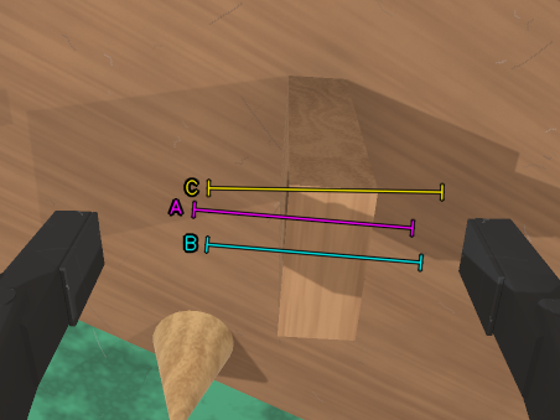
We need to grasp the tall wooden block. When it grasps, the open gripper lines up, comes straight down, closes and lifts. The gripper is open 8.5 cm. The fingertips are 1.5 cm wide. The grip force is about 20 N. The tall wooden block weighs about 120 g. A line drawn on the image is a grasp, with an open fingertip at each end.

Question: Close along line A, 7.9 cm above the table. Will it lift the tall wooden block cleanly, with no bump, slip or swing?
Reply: Yes.
